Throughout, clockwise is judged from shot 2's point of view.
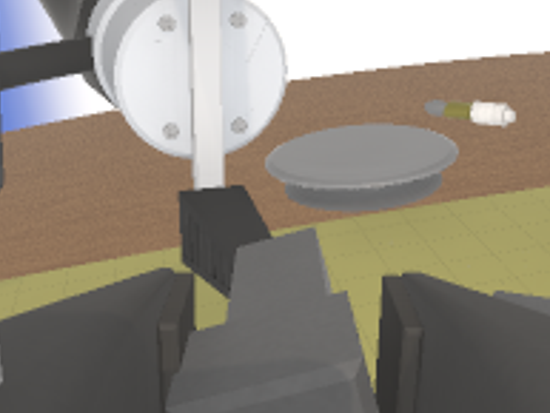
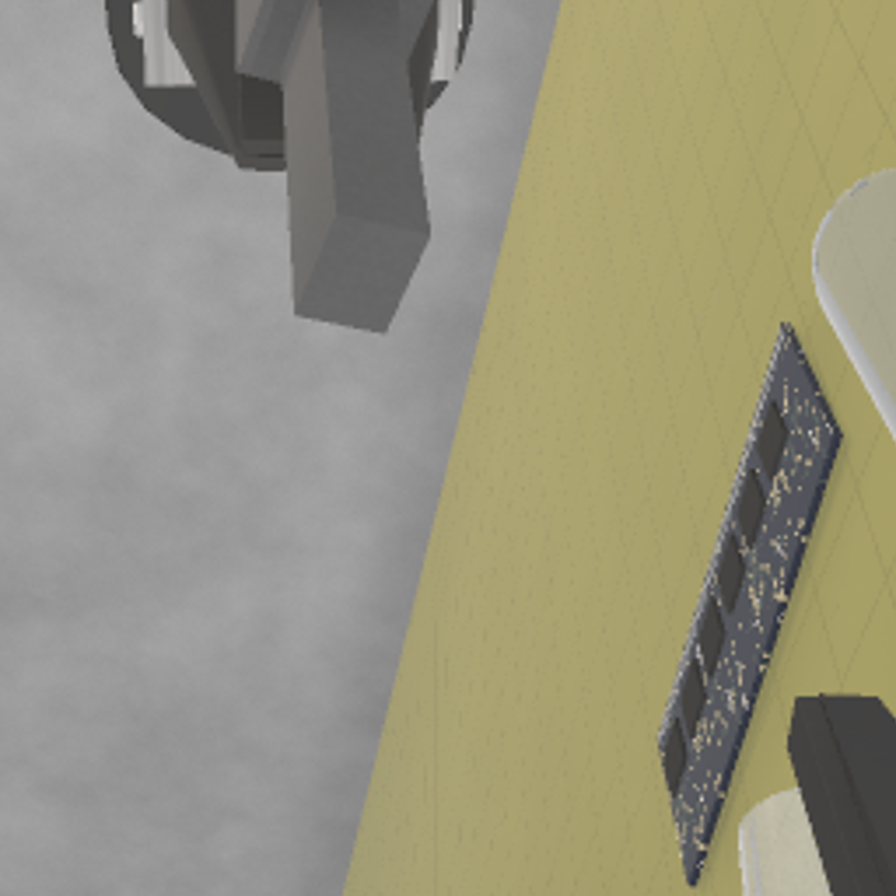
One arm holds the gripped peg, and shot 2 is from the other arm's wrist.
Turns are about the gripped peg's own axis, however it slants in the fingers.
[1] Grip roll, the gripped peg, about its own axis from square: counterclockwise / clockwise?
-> clockwise
